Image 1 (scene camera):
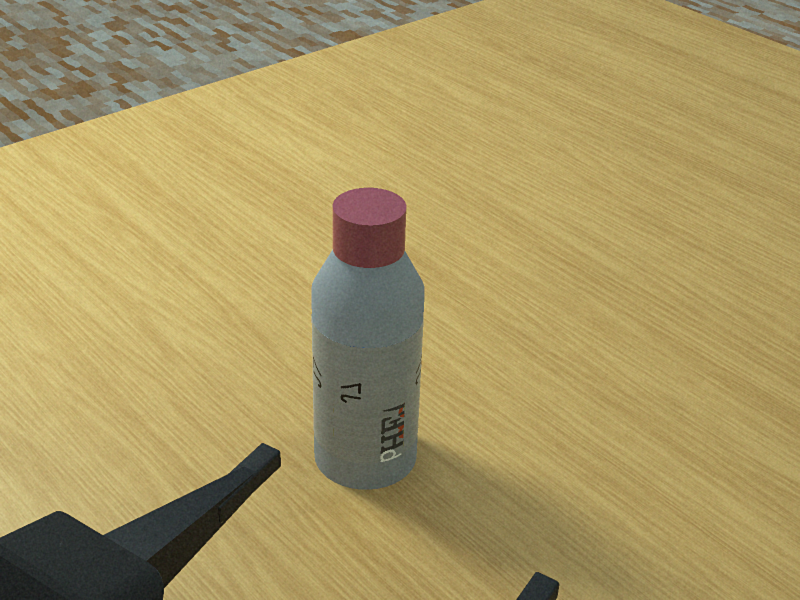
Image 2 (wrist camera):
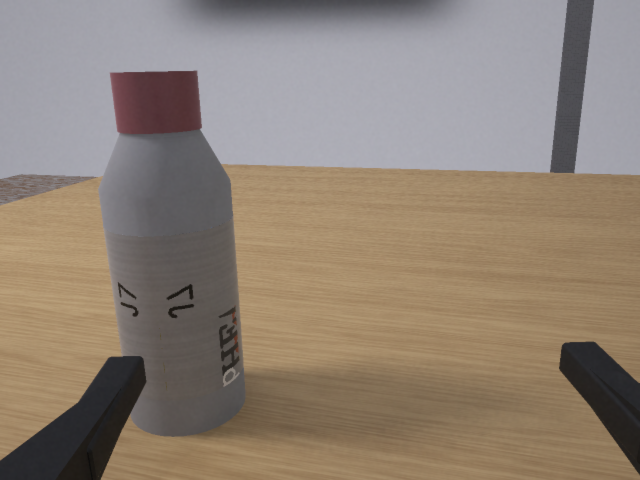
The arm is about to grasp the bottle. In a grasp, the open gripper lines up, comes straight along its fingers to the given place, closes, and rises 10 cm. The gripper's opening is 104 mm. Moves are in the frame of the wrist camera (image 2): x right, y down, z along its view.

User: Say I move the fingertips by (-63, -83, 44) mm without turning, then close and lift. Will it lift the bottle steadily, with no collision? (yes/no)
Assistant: yes

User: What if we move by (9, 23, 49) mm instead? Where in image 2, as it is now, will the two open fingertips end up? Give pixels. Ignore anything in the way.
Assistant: (216, 405) and (522, 395)

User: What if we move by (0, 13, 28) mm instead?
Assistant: (175, 391) and (519, 380)

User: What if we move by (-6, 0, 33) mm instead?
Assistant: (159, 344) and (494, 334)
